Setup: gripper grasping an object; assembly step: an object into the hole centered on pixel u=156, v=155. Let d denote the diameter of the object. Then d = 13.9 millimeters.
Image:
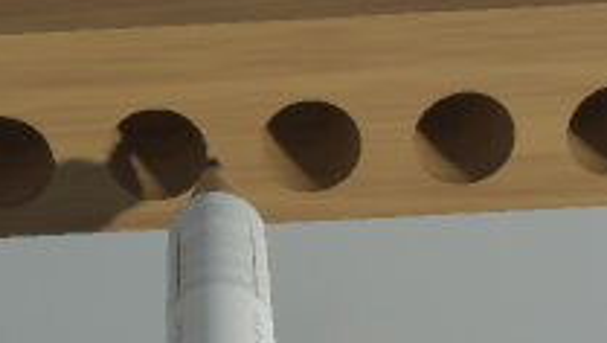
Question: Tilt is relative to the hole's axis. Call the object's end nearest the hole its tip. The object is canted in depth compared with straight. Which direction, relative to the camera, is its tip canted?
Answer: Away from the camera
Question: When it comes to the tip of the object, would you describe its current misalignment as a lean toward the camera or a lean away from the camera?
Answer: Away
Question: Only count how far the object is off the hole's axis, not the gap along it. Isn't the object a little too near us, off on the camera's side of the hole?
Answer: No
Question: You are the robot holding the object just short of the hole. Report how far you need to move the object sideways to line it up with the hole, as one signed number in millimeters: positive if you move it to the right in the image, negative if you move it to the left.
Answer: -9 mm
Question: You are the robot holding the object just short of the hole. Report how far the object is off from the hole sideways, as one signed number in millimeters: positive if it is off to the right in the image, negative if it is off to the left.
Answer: +9 mm
